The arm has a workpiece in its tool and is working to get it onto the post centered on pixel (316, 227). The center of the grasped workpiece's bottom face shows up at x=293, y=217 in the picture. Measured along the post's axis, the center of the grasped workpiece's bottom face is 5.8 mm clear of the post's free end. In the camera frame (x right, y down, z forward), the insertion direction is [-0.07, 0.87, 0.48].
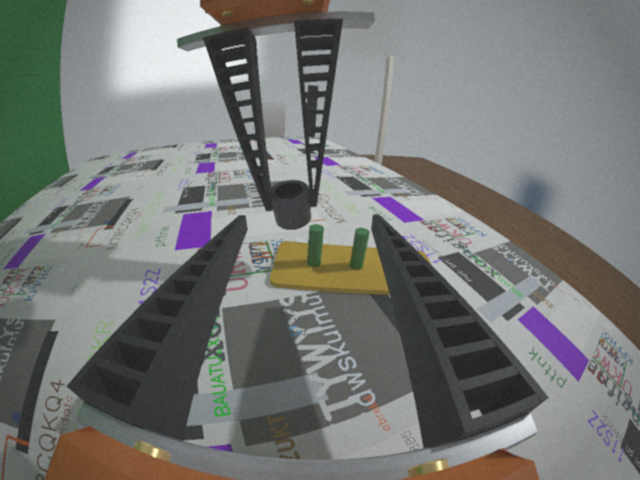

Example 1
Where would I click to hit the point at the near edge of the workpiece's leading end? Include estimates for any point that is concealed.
x=292, y=230
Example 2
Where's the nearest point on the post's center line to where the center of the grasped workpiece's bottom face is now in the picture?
x=317, y=218
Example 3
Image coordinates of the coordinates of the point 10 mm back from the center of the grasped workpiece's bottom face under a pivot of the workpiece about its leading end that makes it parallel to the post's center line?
x=293, y=201
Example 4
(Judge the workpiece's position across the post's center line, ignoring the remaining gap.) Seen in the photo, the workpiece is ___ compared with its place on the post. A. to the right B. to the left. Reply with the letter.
B
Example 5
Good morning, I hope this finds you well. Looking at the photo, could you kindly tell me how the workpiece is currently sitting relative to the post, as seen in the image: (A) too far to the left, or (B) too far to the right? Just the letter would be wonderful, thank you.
A
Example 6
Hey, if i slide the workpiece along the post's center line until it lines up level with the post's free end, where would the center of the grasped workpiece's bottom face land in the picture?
x=293, y=226
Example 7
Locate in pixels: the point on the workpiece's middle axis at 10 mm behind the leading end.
x=291, y=203
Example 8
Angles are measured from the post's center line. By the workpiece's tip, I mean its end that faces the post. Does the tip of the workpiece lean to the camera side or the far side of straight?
It leans to the far side, by 15°.
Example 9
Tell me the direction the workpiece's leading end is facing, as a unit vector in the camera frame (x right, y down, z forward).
[0.06, 0.72, 0.70]
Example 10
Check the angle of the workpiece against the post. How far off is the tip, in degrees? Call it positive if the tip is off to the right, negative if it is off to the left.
+8°
